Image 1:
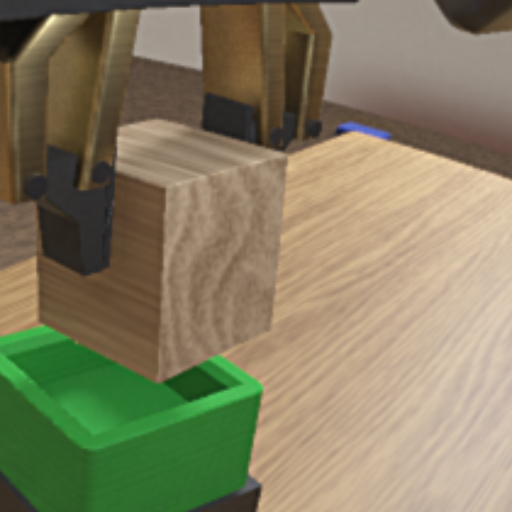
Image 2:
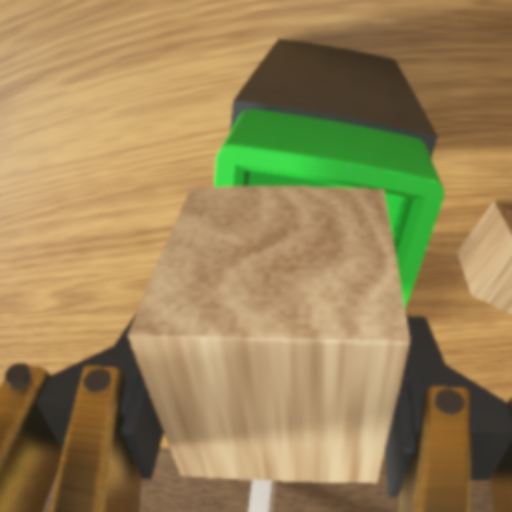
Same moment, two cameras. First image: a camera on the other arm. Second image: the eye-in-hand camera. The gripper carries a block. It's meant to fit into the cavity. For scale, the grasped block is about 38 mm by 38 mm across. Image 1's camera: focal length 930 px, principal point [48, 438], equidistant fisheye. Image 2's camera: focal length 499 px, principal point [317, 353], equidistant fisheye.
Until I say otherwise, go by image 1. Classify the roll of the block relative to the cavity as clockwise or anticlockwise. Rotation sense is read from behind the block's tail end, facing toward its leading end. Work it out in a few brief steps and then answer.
Across its leading end, its midline runs from [98, 299] to [217, 355]
Matched to the cavity, that would run from [107, 296] to [208, 359]
So it's rolled about 9° anticlockwise
So: anticlockwise
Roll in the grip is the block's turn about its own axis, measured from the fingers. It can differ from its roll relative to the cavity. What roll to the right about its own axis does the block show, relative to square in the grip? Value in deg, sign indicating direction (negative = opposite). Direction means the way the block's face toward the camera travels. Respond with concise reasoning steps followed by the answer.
Across its leading end, its midline runs from [98, 299] to [217, 355]
Square in the fingers, that would run from [100, 299] to [216, 356]
So it's rolled about 1° to the right
So: 1
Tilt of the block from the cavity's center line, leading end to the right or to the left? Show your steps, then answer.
Leading end at [155, 326]
30 mm back along its center line: [160, 202]
If it were straight, that would be at [166, 203]
The difference has a component of 6.2 px to the left
At about 4.65 px/mm, that's 6.2 / 4.65 = 1.3 mm
Its tail end leans asin(1.3 / 30) = 2° that way, so its leading end points to the right
So: right
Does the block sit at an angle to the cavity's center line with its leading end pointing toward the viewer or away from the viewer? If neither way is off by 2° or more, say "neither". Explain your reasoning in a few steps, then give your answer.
If it were straight, the block would be seen about 63° from end-on
It's seen about 64° from end-on
Its tail end leans 64 - 63 = 1° away from the viewer, so its leading end points toward the viewer
So: neither
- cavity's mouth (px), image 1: [116, 365]
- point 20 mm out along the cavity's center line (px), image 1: [122, 288]
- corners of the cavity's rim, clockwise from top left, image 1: [4, 349], [134, 314], [232, 382], [95, 428]
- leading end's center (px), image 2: [288, 263]
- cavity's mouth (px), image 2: [315, 258]
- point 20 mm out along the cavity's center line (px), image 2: [312, 310]
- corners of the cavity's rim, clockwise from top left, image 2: [243, 173], [414, 202], [374, 329], [231, 307]
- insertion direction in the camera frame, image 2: [0.04, -0.70, 0.72]
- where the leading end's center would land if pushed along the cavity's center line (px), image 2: [291, 237]
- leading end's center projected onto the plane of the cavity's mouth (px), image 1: [151, 367]
